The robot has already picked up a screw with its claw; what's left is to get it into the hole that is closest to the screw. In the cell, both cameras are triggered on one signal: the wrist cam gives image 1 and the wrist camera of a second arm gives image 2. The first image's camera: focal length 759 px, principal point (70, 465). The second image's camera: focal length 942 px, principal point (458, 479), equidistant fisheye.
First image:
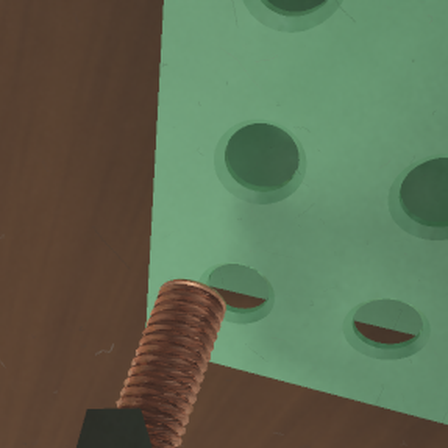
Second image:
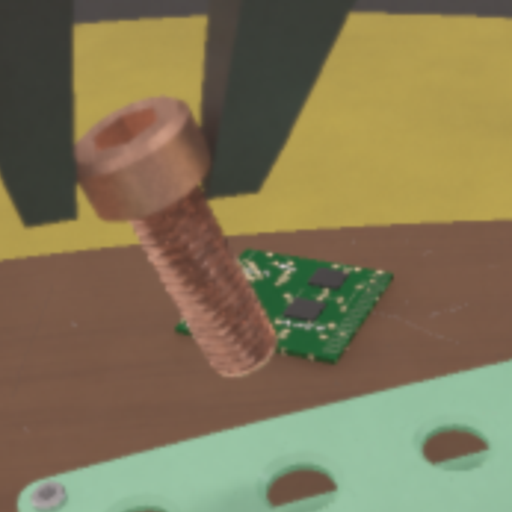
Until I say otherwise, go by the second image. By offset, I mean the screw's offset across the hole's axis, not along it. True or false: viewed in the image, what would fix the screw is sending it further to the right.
True

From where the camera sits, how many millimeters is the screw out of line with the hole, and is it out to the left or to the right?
5.3 mm, to the left

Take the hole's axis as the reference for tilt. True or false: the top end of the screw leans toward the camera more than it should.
True

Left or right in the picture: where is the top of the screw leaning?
Left

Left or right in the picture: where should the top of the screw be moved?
Right

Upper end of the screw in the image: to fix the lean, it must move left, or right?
right
